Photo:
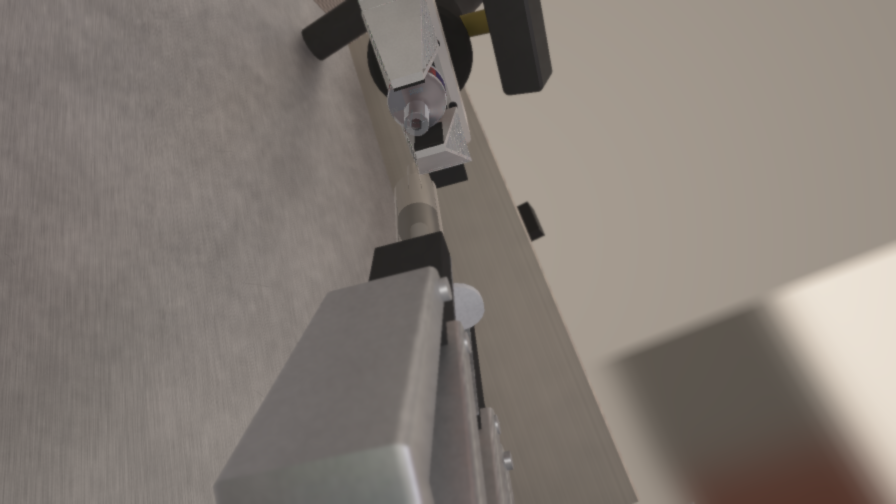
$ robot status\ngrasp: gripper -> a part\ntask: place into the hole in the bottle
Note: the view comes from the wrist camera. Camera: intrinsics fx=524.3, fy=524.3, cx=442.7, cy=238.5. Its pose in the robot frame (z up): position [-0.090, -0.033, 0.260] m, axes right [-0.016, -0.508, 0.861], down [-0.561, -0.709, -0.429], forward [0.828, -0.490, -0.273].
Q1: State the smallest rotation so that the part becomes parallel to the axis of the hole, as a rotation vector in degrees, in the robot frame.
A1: [0, -1, -5]
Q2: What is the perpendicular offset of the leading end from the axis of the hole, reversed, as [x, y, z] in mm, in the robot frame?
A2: [0.0, 2.0, 2.4]
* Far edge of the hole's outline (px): (416, 130)
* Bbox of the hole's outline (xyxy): [410, 118, 422, 130]
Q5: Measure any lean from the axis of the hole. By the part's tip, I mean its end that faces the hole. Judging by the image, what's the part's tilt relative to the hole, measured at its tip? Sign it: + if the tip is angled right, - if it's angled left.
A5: -4°
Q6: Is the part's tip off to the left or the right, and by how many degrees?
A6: The left, 4°
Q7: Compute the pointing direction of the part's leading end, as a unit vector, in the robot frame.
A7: [0.99, 0.10, -0.04]
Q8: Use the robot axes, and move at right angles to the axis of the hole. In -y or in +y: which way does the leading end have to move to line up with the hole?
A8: +y
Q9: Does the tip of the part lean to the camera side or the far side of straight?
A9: It leans to the camera side, by 4°.
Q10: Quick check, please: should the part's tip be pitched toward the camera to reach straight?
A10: No
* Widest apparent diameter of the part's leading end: 11 px
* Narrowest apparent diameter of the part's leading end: 9 px
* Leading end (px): (412, 167)
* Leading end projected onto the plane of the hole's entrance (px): (414, 131)
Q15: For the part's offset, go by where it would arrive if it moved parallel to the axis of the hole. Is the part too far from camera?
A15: Yes
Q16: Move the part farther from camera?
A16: No
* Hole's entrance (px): (416, 124)
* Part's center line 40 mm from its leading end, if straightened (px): (410, 221)
